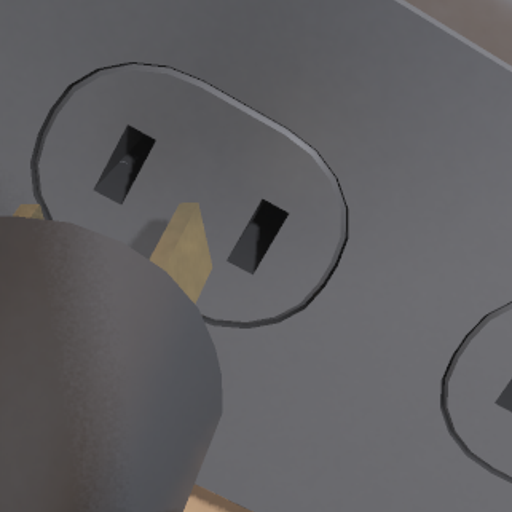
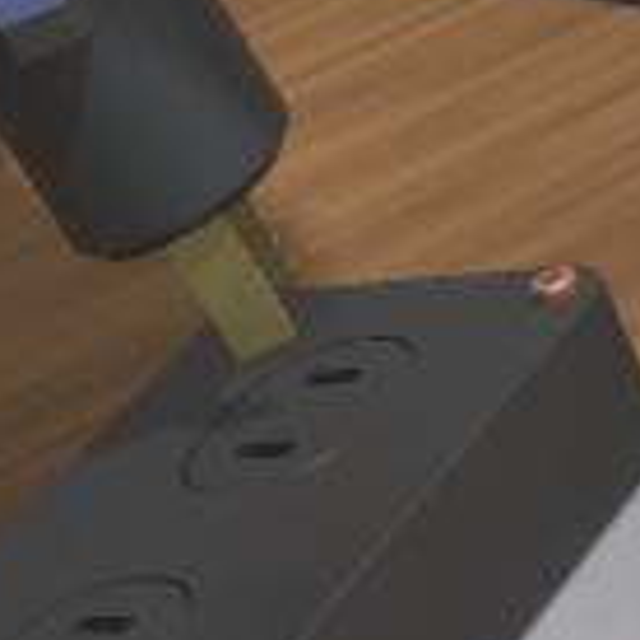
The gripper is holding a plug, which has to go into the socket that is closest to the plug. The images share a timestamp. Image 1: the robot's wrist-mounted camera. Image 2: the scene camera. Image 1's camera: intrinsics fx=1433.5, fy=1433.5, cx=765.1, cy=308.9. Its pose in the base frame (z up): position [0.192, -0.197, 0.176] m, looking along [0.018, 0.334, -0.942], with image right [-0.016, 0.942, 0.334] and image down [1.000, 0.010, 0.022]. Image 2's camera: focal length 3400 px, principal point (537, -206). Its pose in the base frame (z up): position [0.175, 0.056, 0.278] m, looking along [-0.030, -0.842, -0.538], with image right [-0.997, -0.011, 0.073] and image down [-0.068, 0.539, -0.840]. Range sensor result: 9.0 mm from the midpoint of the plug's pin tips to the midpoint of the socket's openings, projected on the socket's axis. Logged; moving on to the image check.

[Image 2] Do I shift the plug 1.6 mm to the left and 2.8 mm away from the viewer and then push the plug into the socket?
No. That move goes the wrong way. Swing the plug's back end 6.7 degrees to the right, pivoting on its leading end. Roll it 33.5 degrees clockwise, as seen from its back end. Move the plug 1.6 mm to the left and 2.8 mm toward the viewer. Then slide it straight in.

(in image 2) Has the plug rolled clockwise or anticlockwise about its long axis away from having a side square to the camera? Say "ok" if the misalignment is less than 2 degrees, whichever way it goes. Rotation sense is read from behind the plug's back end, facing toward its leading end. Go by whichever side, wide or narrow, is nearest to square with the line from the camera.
Clockwise

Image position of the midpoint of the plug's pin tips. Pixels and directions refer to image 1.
(119, 233)

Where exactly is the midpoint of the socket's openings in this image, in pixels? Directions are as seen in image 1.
(192, 201)

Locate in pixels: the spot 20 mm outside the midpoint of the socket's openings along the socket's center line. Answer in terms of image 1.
(114, 303)

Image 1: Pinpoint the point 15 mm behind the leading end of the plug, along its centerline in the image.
(59, 337)

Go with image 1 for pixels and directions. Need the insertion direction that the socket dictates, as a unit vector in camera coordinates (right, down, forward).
[-0.05, -0.46, 0.89]

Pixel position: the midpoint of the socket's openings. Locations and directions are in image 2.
(298, 413)

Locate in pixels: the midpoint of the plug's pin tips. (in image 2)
(273, 321)

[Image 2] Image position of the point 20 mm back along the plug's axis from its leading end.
(173, 163)

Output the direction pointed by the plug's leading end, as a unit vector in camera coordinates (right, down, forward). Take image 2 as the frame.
[0.48, 0.83, 0.28]

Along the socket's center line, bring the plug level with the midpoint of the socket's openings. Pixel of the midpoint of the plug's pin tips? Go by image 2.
(308, 395)

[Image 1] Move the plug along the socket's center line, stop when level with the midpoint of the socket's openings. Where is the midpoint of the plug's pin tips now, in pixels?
(154, 191)

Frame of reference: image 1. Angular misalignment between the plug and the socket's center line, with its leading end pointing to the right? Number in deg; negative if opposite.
-0.8

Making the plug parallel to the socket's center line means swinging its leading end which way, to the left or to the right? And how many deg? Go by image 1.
0.8 degrees right
